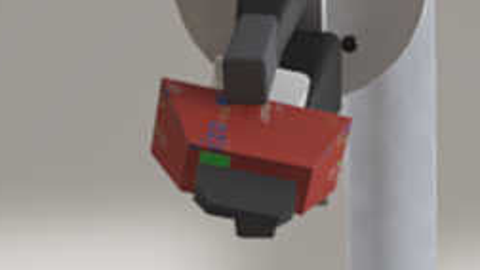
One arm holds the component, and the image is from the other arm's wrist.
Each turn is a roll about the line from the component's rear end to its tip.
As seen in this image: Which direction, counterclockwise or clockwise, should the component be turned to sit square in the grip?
counterclockwise
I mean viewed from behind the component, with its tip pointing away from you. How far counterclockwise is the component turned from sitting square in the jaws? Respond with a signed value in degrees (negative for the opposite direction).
14
